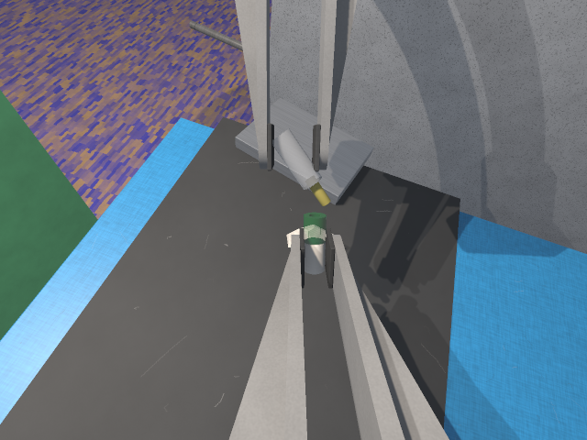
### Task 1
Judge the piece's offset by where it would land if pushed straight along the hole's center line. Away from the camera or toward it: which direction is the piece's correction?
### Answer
Toward the camera.
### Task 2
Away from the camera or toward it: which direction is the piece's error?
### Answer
Away from the camera.
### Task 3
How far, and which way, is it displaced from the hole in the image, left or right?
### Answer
6.1 mm right
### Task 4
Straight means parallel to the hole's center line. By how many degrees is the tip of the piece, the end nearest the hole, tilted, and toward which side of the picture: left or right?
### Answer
35° to the right
